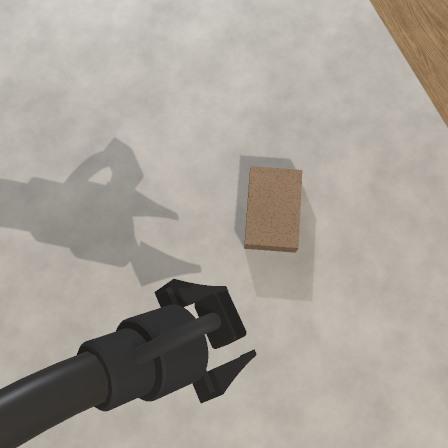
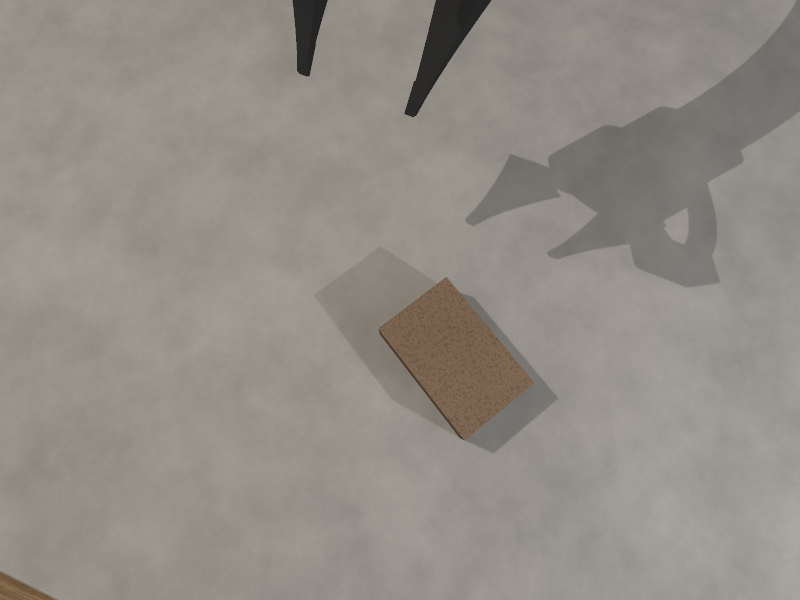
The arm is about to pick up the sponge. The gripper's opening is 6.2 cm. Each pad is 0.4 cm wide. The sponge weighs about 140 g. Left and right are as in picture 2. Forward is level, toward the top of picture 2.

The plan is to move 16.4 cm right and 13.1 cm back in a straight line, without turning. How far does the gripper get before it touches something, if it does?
All the way
